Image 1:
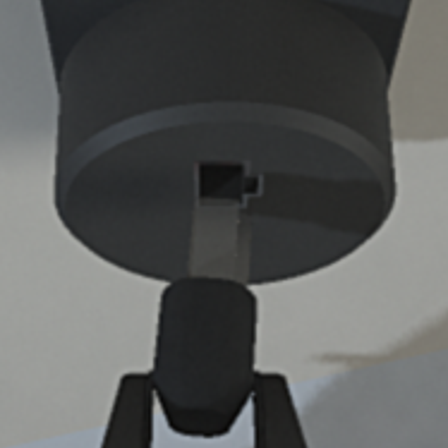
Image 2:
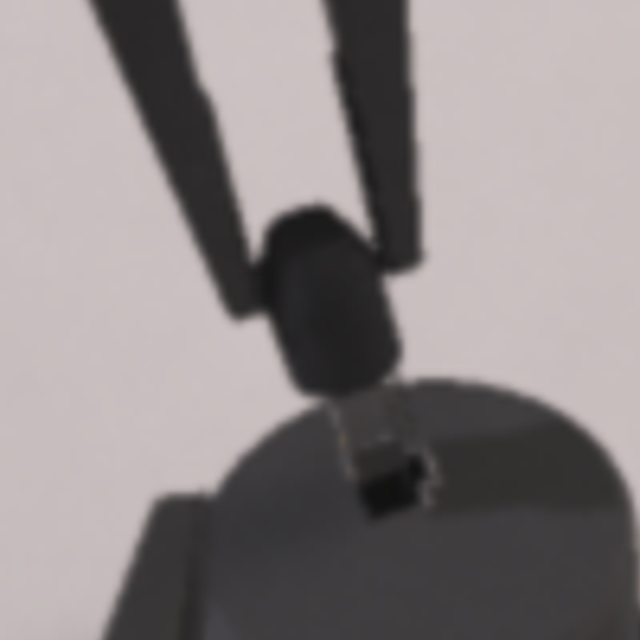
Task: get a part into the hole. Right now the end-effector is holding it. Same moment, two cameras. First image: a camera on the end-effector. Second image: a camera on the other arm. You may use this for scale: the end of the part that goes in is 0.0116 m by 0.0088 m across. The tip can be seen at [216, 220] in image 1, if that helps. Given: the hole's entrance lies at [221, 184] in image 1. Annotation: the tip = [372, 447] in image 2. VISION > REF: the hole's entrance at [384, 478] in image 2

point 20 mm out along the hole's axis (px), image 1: [223, 300]
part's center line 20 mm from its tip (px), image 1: [206, 333]
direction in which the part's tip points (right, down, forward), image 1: [0.08, -0.87, 0.48]
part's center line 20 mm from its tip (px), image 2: [333, 325]
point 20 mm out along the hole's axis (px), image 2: [364, 365]
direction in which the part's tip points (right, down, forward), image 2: [0.20, 0.71, 0.67]
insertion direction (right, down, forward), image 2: [0.10, 0.68, 0.73]
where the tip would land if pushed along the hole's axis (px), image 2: [378, 480]
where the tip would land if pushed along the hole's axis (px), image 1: [215, 185]
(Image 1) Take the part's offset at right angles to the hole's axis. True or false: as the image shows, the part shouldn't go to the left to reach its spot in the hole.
True
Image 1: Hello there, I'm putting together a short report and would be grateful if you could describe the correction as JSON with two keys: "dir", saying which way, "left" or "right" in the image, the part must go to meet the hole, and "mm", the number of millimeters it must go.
{"dir": "right", "mm": 0.9}
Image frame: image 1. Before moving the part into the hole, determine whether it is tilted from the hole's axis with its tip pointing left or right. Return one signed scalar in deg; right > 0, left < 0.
+4
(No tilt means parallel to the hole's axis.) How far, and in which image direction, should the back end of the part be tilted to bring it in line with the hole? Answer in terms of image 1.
4° to the right
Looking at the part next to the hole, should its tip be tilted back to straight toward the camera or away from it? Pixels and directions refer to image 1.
Its tip should be tilted back toward the camera.
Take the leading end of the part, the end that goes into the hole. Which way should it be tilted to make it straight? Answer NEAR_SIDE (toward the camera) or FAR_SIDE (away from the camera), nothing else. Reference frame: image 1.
NEAR_SIDE
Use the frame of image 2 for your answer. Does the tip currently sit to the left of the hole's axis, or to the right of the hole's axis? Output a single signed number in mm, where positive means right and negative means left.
-0.8
